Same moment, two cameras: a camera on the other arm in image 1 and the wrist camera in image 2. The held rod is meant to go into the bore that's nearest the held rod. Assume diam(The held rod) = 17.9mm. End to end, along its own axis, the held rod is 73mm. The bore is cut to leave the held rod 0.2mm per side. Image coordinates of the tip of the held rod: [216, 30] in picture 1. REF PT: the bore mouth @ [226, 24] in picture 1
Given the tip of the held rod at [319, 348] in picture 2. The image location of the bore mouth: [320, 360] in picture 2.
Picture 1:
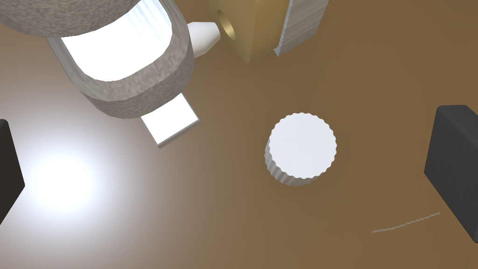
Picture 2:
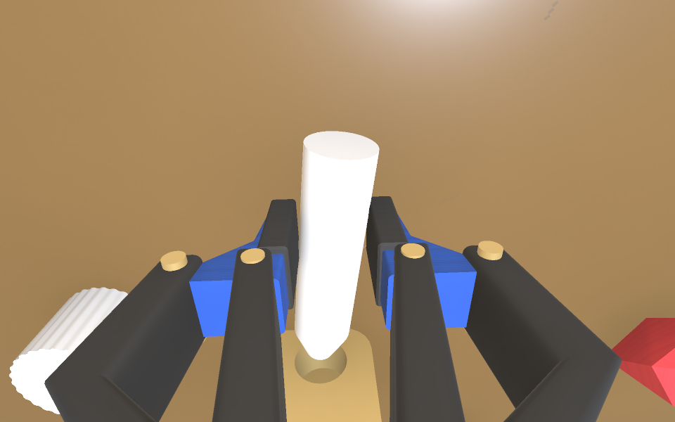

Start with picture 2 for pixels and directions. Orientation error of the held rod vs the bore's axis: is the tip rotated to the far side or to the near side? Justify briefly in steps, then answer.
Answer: If it were straight, the held rod would be seen about 41° from end-on
It's seen about 38° from end-on
Its back end leans 41 - 38 = 3° to the near side, so its tip points to the far side
=> far side
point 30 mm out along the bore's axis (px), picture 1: [178, 52]
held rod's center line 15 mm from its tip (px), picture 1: [191, 40]
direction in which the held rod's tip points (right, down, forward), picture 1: [0.90, -0.41, 0.18]
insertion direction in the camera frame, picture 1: [0.84, -0.52, 0.15]
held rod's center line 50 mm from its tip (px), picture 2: [332, 226]
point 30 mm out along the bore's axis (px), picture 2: [316, 294]
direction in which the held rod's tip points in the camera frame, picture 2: [-0.10, 0.84, 0.53]
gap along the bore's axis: 6.1 mm
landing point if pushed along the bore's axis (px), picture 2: [320, 360]
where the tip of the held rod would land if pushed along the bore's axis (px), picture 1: [226, 25]
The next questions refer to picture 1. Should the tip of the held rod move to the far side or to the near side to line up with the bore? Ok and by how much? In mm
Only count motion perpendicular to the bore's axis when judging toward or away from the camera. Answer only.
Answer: 0.0 mm
